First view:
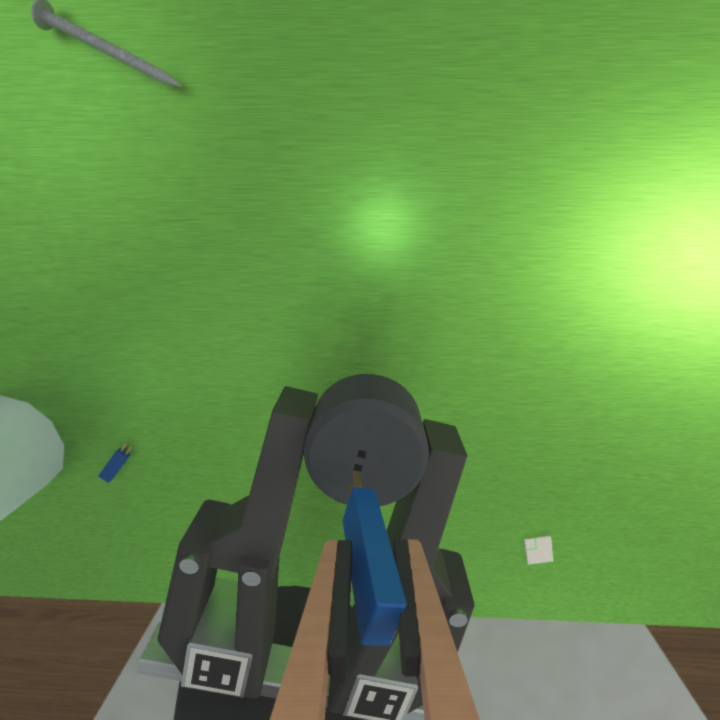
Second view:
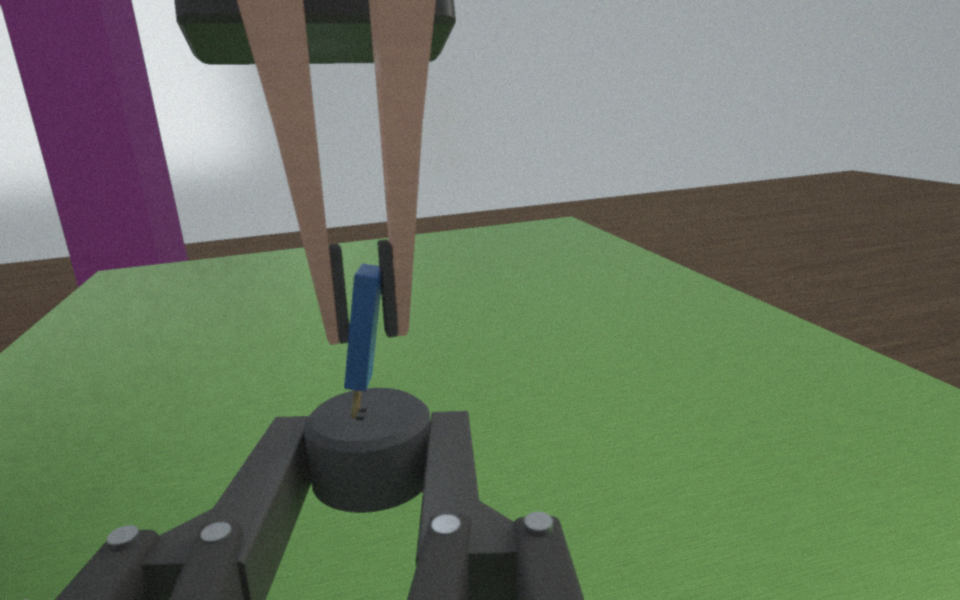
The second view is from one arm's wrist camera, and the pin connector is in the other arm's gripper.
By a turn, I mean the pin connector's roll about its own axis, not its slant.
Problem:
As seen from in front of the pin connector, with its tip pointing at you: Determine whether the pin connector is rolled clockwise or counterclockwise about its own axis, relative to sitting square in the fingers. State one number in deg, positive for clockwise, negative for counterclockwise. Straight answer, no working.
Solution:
-17

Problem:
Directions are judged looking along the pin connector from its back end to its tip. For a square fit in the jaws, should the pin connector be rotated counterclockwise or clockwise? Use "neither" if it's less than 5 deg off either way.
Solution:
Counterclockwise

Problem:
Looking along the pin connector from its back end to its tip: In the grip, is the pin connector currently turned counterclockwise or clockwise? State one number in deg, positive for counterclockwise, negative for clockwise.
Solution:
-17

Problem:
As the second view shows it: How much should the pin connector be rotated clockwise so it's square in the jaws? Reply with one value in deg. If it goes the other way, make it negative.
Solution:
-17
